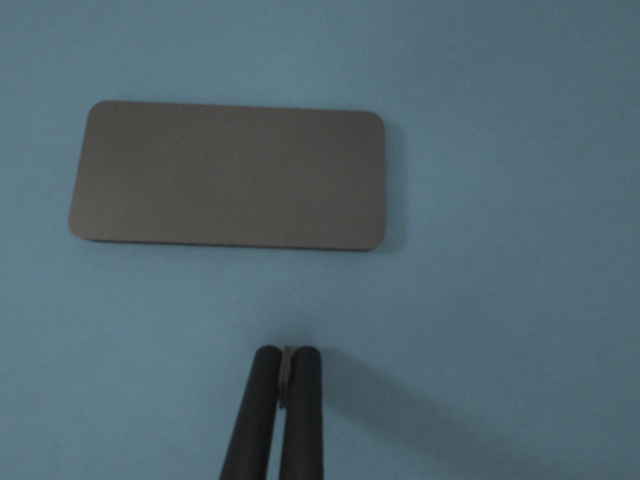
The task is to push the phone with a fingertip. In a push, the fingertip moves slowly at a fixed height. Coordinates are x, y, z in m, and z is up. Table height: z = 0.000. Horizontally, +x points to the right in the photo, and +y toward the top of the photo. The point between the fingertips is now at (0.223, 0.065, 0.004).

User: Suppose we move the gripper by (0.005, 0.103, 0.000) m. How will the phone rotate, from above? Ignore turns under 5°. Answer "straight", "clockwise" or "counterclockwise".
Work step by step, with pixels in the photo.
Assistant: The push goes from (288, 358) to (302, 127).
In the photo, it goes mostly up.
The center of mass is at (234, 175).
The push's line passes right of the center of mass.
Pushing up, right of the center of mass, turns it counterclockwise.
Answer: counterclockwise

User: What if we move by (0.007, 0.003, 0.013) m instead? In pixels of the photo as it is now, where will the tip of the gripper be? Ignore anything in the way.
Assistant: (303, 356)
